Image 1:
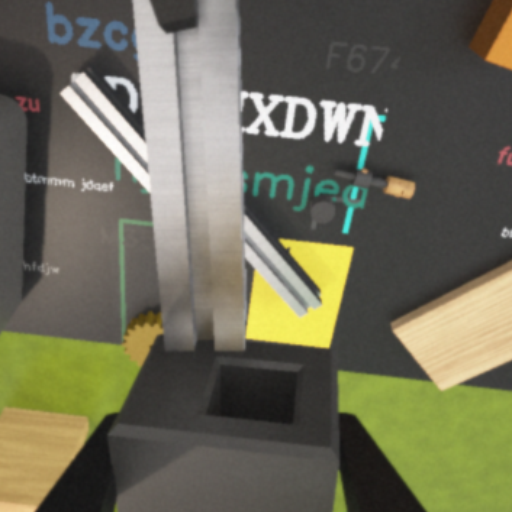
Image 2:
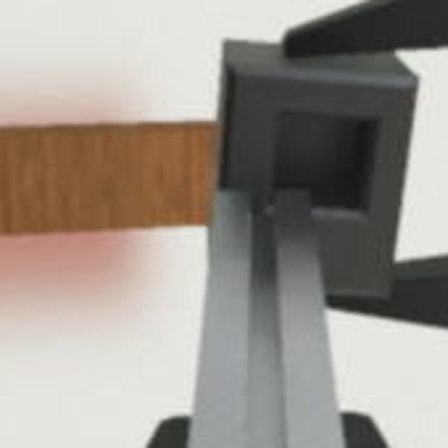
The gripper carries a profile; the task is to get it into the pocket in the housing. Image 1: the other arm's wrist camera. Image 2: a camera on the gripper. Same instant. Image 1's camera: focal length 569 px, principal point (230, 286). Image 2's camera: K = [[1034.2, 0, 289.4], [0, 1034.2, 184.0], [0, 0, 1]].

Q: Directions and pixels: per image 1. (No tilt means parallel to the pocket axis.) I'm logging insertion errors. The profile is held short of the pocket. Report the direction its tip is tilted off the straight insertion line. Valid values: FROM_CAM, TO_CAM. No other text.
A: TO_CAM

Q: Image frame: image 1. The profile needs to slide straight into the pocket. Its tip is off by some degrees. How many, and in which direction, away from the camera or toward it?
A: 4 degrees, toward the camera.

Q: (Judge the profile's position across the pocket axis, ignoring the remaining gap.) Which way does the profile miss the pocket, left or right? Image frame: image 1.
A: left

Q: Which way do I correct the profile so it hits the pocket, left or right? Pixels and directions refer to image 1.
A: right

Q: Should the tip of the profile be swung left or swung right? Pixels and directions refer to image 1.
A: It should be swung left.

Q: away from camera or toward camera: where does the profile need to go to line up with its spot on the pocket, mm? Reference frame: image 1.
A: toward camera, 14.2 mm

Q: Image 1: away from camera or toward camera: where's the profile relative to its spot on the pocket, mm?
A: away from camera, 14.2 mm

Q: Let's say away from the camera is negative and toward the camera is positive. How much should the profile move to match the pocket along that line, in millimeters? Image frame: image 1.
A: +14.2 mm

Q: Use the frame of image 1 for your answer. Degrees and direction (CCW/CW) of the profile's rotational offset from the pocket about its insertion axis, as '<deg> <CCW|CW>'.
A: 6 CCW

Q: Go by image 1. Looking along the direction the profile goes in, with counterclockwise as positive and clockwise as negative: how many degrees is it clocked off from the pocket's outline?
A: 6°

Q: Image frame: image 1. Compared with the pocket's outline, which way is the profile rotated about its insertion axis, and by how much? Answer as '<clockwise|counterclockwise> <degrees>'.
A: counterclockwise 6
